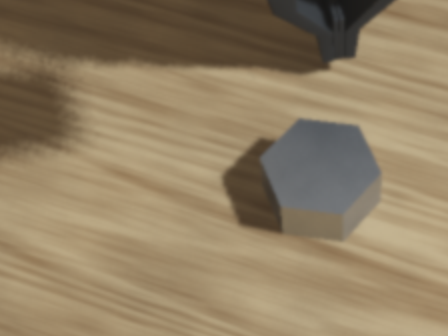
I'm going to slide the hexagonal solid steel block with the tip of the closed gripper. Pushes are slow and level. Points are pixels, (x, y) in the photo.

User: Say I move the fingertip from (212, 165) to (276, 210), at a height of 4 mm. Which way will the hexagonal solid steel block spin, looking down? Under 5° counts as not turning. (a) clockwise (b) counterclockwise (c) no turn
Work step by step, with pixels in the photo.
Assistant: In the photo, it goes mostly right.
The center of mass is at (321, 179). Projected to the push's height, it's at (321, 187).
The push's line passes below the center of mass.
Pushing right, below the center of mass, turns it counterclockwise.
Answer: b
